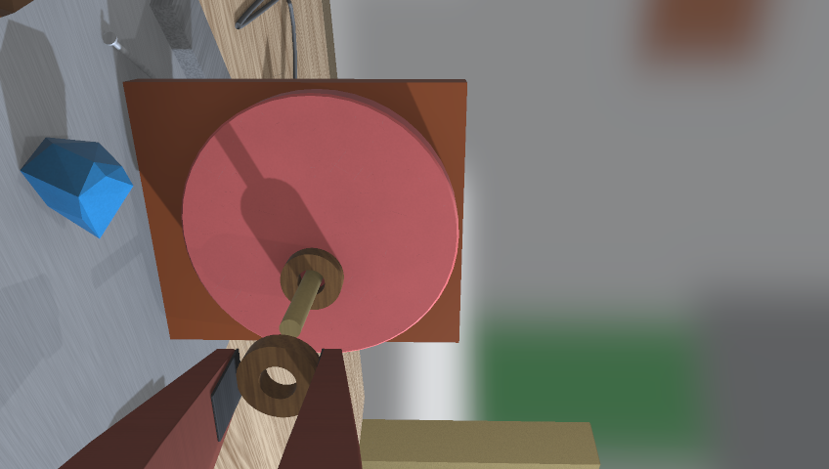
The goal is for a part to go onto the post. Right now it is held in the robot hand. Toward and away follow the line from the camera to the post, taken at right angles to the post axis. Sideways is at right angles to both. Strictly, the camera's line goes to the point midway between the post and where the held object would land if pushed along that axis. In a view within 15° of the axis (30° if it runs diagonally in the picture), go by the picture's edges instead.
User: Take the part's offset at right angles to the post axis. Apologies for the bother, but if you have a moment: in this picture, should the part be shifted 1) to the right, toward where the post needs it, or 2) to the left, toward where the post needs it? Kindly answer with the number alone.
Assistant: 2
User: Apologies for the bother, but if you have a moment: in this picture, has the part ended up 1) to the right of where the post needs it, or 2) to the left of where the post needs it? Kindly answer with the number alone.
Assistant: 1
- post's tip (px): [290, 329]
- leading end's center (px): [284, 369]
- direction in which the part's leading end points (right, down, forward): [0.06, -0.36, 0.93]
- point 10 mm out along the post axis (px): [283, 344]
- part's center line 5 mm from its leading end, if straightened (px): [280, 378]
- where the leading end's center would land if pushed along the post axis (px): [300, 330]
